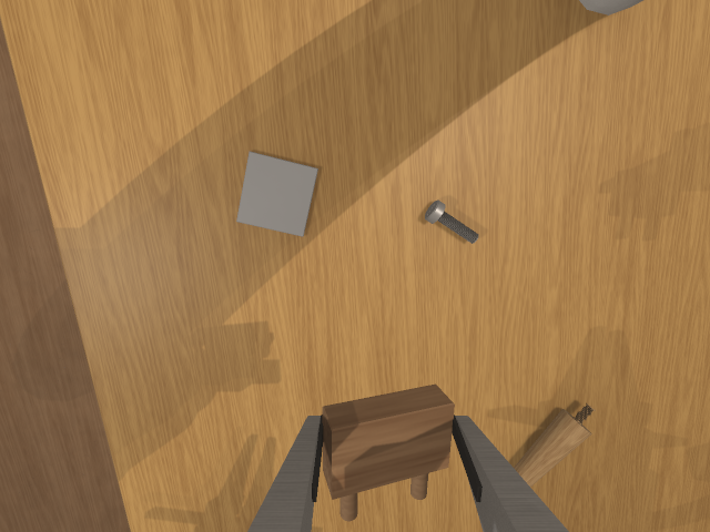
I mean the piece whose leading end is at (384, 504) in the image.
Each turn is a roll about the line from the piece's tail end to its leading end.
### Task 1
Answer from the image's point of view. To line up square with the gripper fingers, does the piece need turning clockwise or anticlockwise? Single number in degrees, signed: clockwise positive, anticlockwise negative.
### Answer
+18
